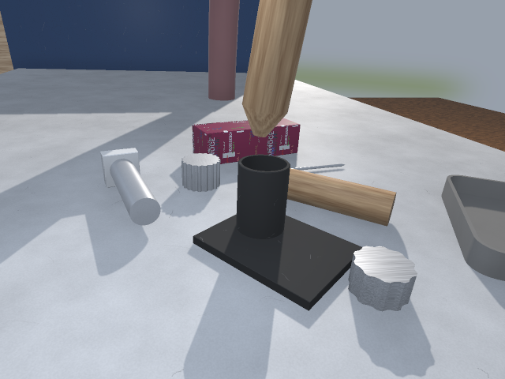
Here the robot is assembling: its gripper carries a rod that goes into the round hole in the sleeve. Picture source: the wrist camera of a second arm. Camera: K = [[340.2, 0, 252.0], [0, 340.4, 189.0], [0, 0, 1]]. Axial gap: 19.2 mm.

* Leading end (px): [259, 135]
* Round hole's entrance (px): [264, 162]
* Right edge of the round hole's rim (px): [287, 164]
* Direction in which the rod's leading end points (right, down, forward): [-0.18, 0.91, 0.36]
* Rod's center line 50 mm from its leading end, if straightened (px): [265, 31]
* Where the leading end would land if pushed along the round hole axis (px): [257, 169]
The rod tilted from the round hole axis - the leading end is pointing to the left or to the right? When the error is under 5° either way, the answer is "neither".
Left
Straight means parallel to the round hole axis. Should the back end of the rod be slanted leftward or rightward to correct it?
It should be slanted leftward.
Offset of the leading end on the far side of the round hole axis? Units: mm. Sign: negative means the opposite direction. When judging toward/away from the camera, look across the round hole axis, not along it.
-10.9
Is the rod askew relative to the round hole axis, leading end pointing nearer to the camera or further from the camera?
Nearer
